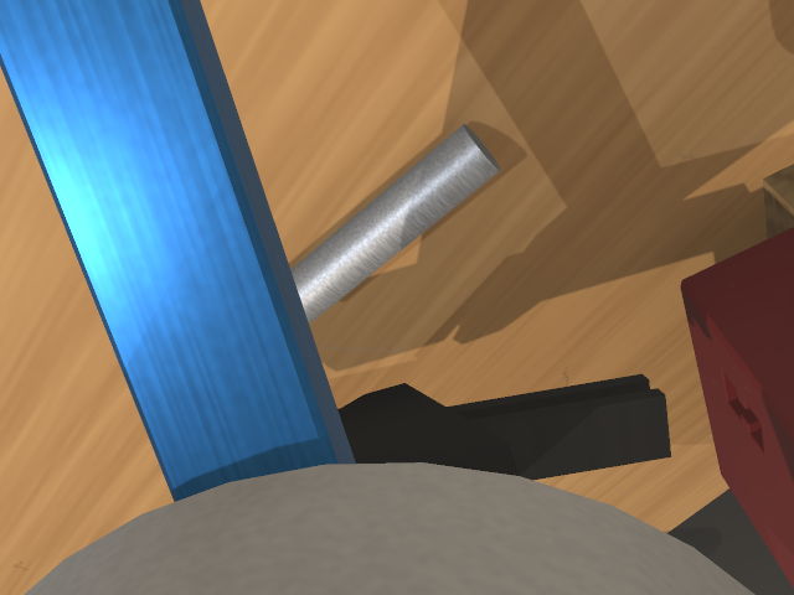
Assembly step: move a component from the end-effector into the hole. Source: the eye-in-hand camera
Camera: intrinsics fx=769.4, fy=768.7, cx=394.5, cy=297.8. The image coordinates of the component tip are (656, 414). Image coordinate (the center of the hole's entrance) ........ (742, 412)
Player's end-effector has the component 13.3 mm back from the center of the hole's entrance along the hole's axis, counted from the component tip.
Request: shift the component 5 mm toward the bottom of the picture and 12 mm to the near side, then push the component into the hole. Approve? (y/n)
No. That move goes the wrong way. Tilt the component's rear end 14 degrees toward the bottom of the picture and 11 degrees to the far side, pivoting on its leading end. Roll it 34 degrees clockwise, as seen from its rear end. Move the component 5 mm toward the bottom of the picture and 12 mm to the far side. Then push it straight in.

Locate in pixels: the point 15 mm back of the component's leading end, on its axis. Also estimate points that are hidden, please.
(556, 430)

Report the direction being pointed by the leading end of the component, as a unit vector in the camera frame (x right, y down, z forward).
[0.99, -0.17, -0.01]

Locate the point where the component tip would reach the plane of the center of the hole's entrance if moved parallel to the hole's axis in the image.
(741, 375)

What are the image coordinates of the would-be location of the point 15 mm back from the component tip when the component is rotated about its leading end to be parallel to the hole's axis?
(563, 456)

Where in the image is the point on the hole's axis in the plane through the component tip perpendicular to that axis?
(664, 446)
